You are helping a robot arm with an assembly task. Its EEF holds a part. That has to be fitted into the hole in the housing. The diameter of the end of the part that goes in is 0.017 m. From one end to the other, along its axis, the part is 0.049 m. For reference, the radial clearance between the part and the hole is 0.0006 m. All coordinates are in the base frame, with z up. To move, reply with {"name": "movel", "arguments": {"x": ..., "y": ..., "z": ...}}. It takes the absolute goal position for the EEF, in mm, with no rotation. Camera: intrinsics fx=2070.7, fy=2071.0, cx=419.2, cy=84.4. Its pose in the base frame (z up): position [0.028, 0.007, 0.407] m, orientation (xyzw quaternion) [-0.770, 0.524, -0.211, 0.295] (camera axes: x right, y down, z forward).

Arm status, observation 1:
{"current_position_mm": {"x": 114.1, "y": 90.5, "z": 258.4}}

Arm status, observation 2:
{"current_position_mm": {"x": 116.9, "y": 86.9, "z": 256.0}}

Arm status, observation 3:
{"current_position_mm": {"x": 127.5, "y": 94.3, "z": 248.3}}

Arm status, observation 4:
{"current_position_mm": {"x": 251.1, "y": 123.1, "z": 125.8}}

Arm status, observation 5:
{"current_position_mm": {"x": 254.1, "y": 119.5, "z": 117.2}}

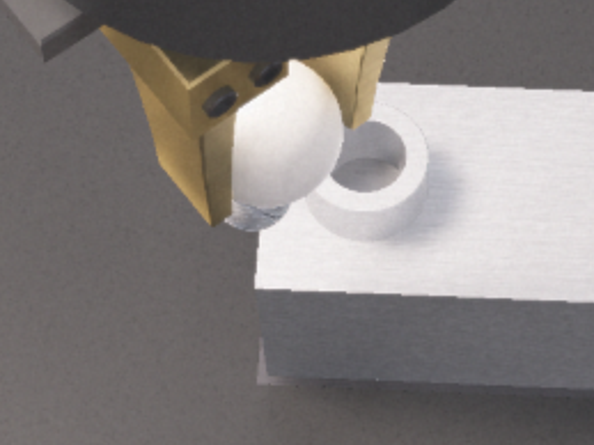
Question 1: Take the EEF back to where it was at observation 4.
{"name": "movel", "arguments": {"x": 251.1, "y": 123.1, "z": 125.8}}
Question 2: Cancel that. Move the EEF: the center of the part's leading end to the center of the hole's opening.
{"name": "movel", "arguments": {"x": 290.4, "y": 110.0, "z": 93.3}}
